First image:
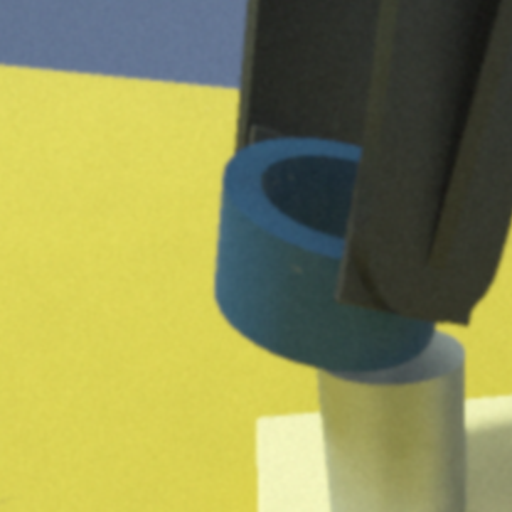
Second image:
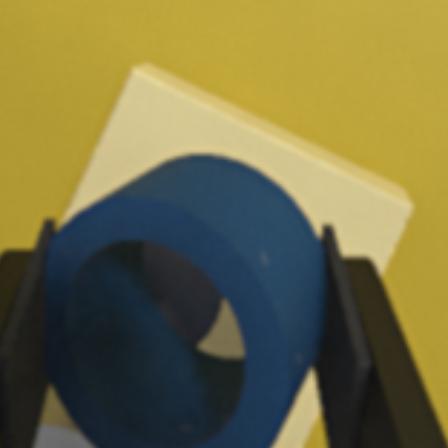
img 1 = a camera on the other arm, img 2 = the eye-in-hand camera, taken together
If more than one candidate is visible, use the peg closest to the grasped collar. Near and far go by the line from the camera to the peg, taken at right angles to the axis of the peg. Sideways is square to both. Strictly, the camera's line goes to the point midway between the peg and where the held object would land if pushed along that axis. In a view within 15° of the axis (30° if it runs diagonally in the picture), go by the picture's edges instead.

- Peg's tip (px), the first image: (390, 353)
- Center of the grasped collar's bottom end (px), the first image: (328, 304)
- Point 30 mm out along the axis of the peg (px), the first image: (381, 172)
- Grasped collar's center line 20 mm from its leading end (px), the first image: (346, 199)
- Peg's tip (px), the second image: (149, 284)
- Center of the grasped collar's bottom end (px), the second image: (215, 272)
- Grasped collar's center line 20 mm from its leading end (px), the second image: (151, 340)
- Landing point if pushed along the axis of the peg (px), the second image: (220, 258)
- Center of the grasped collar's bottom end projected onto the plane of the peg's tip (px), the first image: (331, 337)
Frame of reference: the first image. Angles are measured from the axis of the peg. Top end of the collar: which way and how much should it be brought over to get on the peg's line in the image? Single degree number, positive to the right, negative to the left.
-13°
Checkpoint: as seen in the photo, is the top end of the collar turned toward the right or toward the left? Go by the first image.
right
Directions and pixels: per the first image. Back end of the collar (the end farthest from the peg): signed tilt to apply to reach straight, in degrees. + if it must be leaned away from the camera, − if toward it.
13°
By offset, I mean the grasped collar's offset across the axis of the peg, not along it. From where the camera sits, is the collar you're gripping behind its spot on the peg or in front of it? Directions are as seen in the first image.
Behind
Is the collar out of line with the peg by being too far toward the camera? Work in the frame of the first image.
No
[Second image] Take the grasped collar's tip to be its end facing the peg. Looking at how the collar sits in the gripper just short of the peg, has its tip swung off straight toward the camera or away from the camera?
Its tip has swung 12° toward the camera.
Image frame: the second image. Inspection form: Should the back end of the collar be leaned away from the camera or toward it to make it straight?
The back end should be leaned 12° toward the camera.
